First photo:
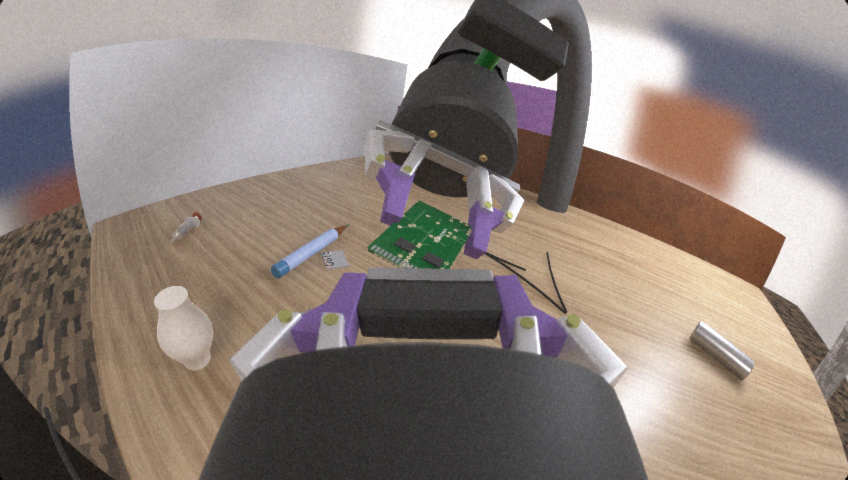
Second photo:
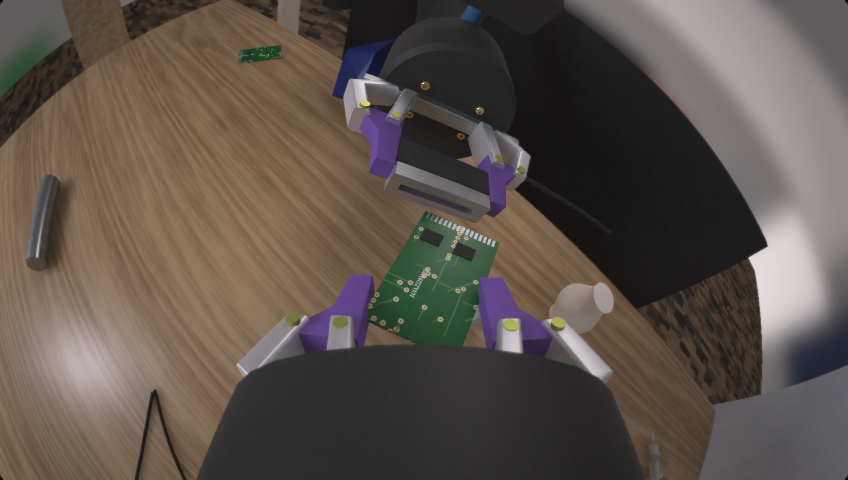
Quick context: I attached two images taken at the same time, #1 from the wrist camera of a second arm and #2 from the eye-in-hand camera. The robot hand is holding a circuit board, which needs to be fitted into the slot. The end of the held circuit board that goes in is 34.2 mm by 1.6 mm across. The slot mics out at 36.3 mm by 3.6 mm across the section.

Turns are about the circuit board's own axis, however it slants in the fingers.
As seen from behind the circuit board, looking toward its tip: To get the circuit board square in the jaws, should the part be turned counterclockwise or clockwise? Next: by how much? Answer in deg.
Counterclockwise, 9 degrees
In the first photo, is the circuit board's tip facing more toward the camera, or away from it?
Toward
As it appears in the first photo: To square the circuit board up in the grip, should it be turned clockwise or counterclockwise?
Clockwise
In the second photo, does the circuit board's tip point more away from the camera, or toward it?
Away
